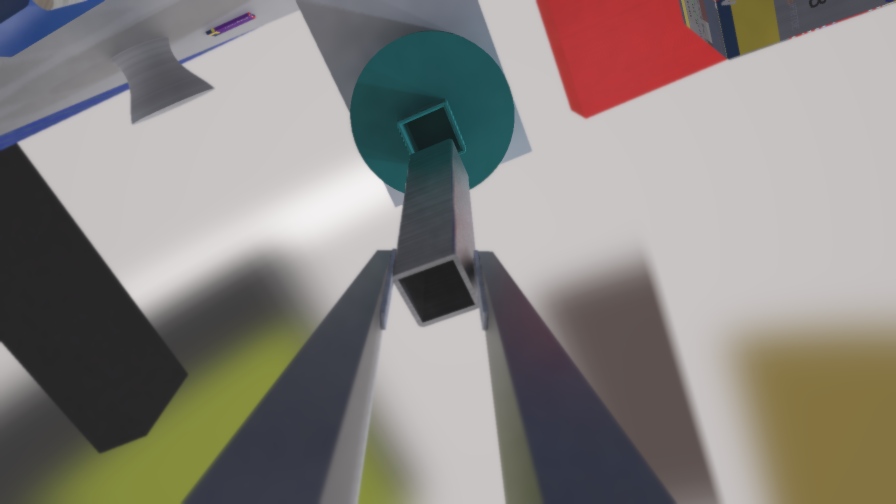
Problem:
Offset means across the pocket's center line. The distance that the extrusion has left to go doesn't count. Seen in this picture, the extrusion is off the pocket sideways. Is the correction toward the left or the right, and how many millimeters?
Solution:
Toward the left, 3.3 mm
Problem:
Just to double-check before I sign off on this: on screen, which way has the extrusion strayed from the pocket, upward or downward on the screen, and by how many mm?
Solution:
Downward, 9.3 mm
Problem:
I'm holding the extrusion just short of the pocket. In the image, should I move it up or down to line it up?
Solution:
up
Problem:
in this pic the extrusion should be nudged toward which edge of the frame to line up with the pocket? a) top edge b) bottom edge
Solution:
a
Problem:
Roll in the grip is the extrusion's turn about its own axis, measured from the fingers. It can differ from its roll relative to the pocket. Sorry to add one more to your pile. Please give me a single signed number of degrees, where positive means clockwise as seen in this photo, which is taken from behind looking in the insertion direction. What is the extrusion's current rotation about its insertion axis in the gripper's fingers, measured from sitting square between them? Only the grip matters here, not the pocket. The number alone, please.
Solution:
-24
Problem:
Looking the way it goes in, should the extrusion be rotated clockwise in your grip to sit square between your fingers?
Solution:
Yes
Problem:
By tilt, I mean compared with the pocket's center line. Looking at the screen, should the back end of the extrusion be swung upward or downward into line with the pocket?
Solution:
upward
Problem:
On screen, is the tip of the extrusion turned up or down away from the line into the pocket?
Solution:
up
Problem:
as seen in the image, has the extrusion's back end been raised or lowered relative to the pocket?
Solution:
it's been lowered.
